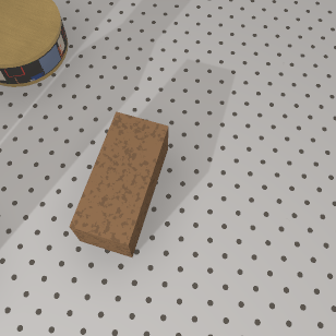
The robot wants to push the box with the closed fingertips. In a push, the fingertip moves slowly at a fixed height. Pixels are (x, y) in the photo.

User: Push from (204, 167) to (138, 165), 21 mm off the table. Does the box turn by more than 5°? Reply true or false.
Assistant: true
